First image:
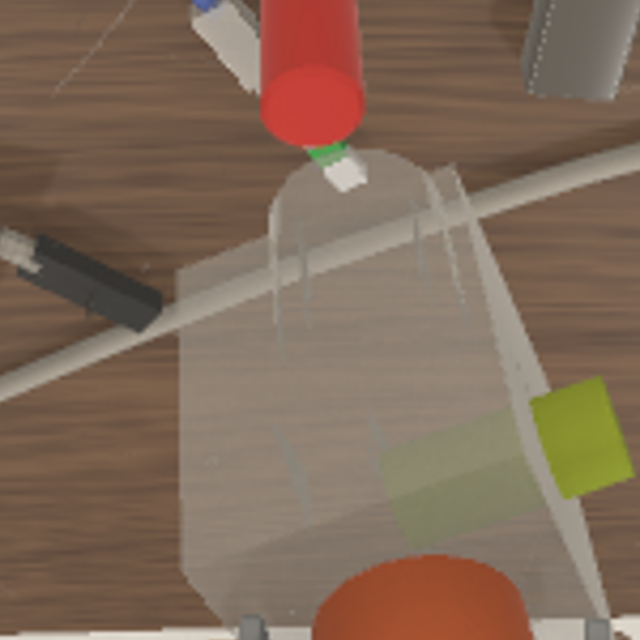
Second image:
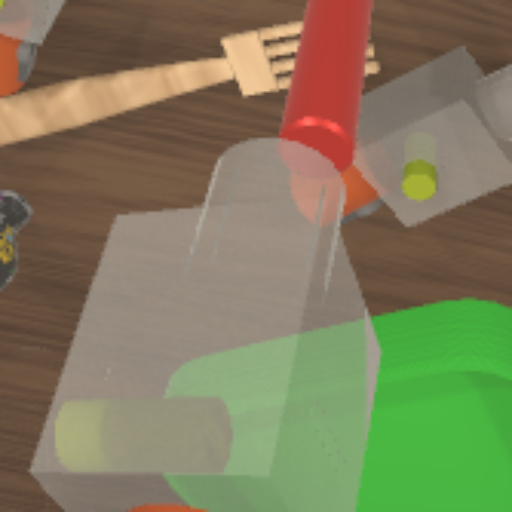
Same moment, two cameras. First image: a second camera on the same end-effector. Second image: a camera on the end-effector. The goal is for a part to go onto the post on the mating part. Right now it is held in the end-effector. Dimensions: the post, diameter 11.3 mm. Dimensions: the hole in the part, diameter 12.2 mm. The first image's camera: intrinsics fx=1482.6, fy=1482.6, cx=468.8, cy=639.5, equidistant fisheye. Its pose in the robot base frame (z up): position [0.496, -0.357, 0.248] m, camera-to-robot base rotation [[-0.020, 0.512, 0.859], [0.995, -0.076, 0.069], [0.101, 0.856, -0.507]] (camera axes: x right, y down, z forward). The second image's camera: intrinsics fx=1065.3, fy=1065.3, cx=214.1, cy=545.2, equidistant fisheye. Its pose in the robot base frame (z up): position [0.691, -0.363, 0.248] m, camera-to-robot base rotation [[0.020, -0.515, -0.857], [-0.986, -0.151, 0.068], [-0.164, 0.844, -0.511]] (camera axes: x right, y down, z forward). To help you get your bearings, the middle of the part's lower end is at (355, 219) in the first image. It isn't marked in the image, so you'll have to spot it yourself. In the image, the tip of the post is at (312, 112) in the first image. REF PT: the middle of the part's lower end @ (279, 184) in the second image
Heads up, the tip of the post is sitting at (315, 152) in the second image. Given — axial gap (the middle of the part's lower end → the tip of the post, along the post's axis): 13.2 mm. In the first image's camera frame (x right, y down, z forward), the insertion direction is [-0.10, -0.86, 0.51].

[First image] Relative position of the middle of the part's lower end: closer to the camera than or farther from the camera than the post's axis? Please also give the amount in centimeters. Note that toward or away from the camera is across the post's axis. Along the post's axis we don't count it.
0.4 cm farther

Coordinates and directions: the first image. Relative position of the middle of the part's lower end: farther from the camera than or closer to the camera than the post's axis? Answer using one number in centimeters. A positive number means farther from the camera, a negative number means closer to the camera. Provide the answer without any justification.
0.4
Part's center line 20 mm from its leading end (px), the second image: (251, 299)
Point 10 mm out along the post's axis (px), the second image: (308, 195)
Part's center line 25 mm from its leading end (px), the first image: (380, 381)
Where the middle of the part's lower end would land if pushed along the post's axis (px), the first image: (349, 137)
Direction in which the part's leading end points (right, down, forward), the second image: [0.21, -0.89, 0.40]
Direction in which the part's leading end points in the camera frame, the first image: [-0.14, -0.78, 0.60]
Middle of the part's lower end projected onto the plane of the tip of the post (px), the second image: (291, 127)

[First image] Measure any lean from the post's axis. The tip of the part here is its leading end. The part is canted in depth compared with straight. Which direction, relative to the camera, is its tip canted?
Away from the camera

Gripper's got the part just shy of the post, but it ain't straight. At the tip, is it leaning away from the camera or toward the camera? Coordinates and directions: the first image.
Away

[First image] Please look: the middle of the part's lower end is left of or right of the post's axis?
Right

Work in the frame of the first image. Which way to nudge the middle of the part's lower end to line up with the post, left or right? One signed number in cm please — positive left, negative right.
0.4

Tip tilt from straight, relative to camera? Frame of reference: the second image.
7.1° toward the camera.

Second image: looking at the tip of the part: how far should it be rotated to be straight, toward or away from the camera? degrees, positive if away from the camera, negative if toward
+7.1°
